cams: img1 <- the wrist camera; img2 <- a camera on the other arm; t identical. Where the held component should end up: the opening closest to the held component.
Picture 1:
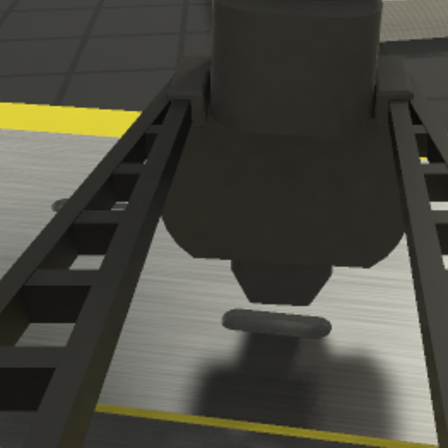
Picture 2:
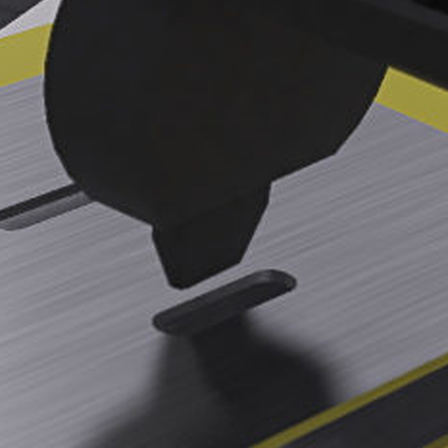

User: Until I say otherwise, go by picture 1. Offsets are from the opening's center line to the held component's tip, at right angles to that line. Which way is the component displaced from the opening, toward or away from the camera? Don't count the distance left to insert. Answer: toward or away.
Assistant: away
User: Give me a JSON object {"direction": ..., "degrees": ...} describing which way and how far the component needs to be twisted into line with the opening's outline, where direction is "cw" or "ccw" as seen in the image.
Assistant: {"direction": "cw", "degrees": 8.9}
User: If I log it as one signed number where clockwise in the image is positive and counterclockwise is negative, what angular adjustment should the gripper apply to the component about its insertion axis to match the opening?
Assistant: 8.9°
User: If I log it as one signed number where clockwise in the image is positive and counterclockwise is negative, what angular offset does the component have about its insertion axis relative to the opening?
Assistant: -8.9°
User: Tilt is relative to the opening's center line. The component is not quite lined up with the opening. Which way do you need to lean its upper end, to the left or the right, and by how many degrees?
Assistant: To the left, 4.0°
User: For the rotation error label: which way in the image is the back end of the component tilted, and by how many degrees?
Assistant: Right, 4.0°
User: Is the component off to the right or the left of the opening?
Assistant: It's off to the right.
